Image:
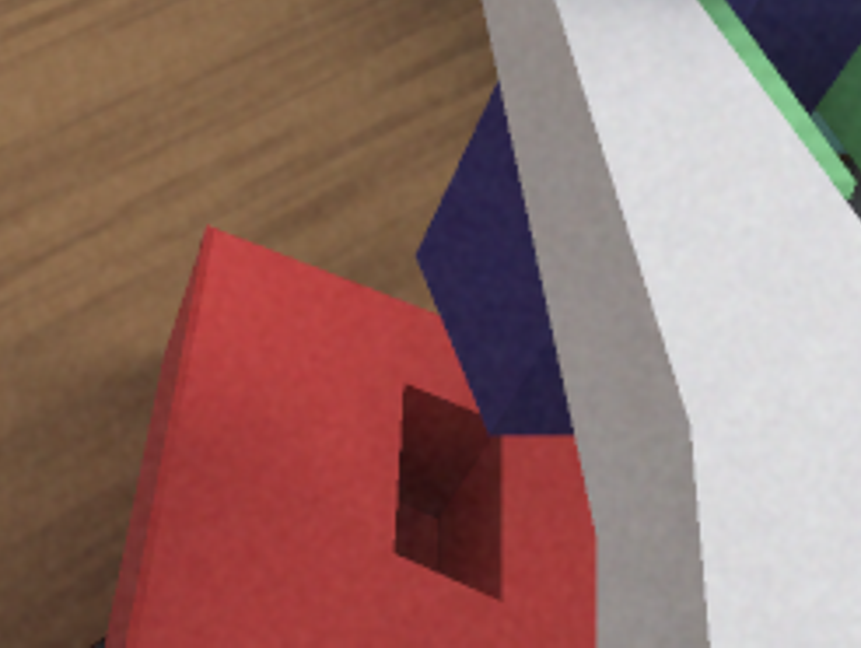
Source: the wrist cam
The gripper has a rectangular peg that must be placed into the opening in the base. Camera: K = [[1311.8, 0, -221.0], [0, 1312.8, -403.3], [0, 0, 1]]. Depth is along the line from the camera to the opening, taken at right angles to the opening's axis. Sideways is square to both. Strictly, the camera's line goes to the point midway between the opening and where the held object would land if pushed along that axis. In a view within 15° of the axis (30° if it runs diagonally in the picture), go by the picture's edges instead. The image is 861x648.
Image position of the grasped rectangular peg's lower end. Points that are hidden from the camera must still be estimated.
[492, 346]

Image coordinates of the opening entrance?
[449, 485]

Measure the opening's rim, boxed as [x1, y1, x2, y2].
[393, 382, 502, 602]

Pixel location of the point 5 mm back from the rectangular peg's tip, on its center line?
[515, 306]

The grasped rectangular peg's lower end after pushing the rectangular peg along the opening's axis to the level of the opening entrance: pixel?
[420, 465]

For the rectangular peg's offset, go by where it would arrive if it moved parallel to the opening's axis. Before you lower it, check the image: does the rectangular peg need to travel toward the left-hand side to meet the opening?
No

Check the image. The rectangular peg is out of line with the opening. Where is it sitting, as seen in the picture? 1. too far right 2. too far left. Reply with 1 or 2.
2

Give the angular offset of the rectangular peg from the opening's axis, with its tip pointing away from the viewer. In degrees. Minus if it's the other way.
0

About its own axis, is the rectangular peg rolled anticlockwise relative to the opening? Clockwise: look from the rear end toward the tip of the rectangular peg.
yes

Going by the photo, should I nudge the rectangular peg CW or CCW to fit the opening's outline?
Nudge it 24° CW.
